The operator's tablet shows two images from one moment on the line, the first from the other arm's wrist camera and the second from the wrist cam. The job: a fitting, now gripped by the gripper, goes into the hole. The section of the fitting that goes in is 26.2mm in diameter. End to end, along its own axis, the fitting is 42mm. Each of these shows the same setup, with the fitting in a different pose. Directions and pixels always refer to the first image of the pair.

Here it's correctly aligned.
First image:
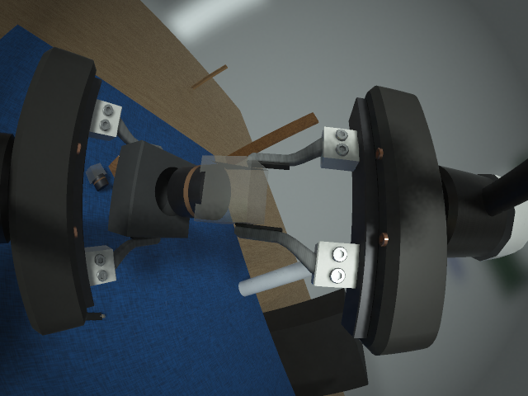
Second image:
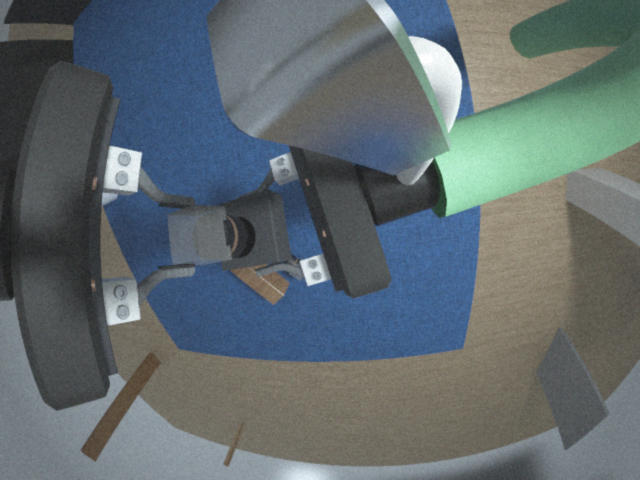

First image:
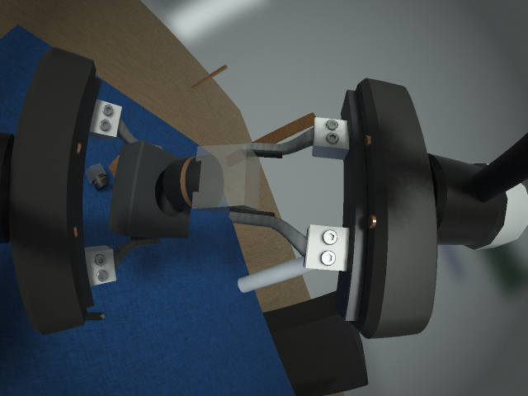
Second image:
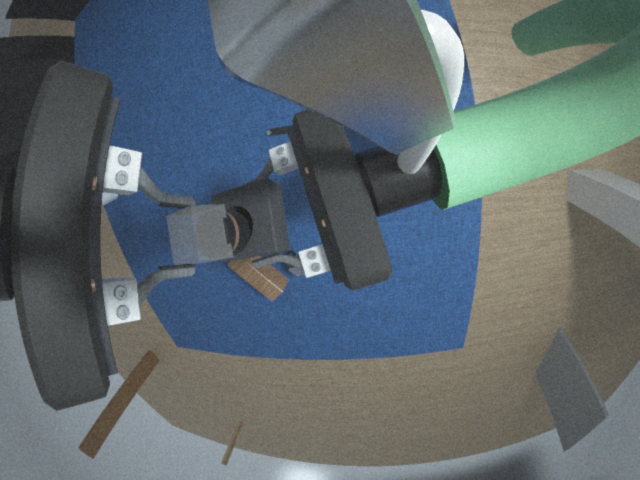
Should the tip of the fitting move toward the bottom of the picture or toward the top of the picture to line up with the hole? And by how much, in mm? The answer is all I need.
down, 4.2 mm

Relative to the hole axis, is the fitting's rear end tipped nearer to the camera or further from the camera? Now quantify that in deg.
further, 5 degrees

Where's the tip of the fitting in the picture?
[178, 183]

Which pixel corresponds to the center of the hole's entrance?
[173, 191]

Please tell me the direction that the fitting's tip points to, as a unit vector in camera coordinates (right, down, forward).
[-0.96, 0.02, 0.26]

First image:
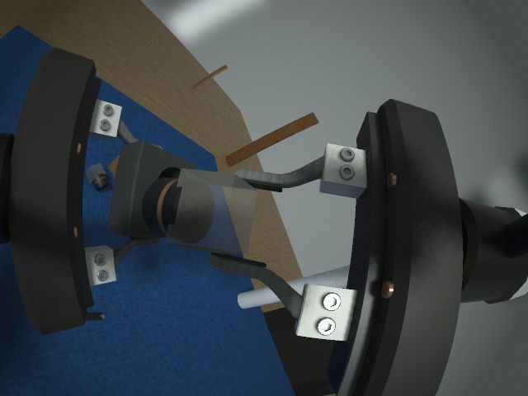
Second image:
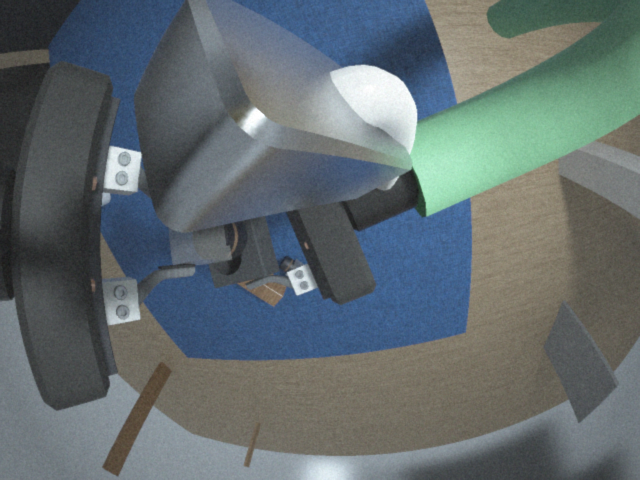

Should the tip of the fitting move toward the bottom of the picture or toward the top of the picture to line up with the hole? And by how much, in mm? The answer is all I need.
up, 7.5 mm

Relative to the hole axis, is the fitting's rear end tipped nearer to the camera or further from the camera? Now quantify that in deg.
nearer, 1 degree

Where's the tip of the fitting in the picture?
[163, 206]

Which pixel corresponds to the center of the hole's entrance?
[173, 191]

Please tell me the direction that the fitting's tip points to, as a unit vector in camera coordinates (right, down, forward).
[-0.93, -0.08, 0.36]

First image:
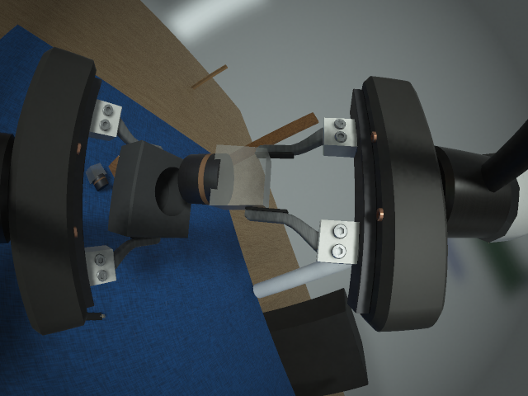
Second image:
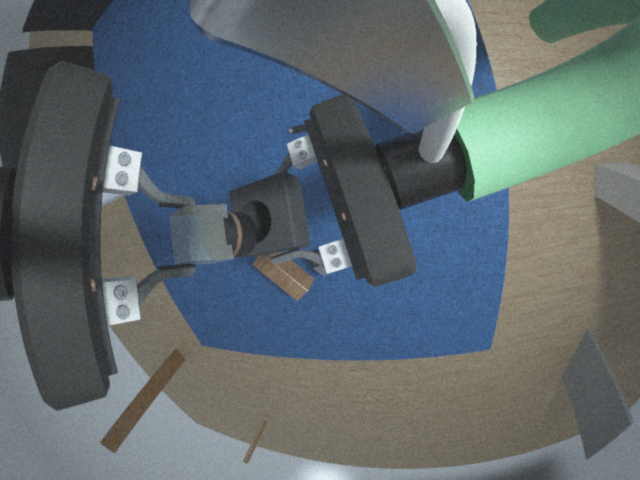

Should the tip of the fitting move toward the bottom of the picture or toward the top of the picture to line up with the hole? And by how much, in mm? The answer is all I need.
down, 6.7 mm

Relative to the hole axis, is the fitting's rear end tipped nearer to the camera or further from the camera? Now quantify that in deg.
further, 12 degrees

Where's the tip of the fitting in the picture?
[190, 178]

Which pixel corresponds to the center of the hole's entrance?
[173, 191]

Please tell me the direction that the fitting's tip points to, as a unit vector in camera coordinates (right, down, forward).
[-0.99, -0.05, 0.15]

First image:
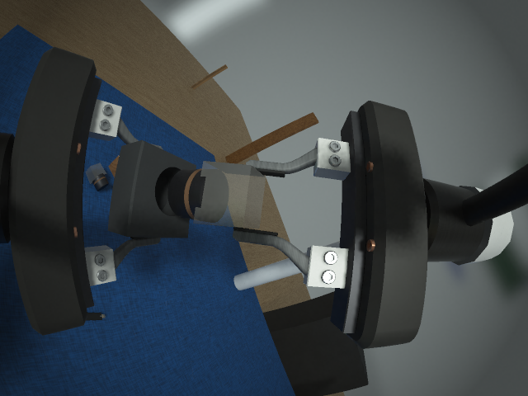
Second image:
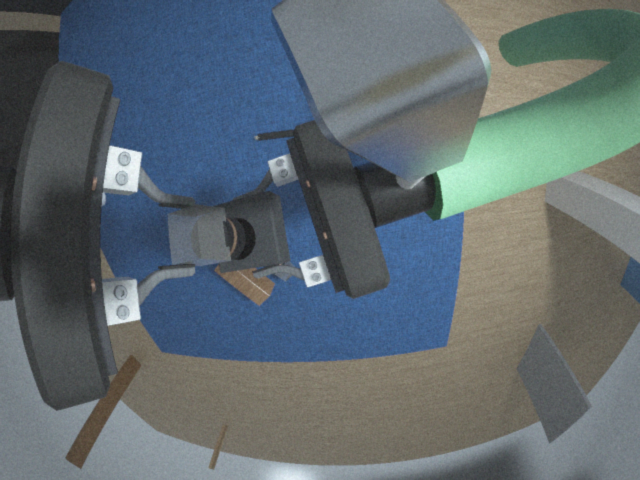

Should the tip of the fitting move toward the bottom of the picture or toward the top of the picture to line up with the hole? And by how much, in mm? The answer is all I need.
up, 0.8 mm

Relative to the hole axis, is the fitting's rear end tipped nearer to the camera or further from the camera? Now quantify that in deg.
further, 2 degrees

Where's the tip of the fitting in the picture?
[184, 193]

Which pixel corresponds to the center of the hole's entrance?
[173, 191]

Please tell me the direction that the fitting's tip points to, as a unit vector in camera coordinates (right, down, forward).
[-0.94, -0.08, 0.33]
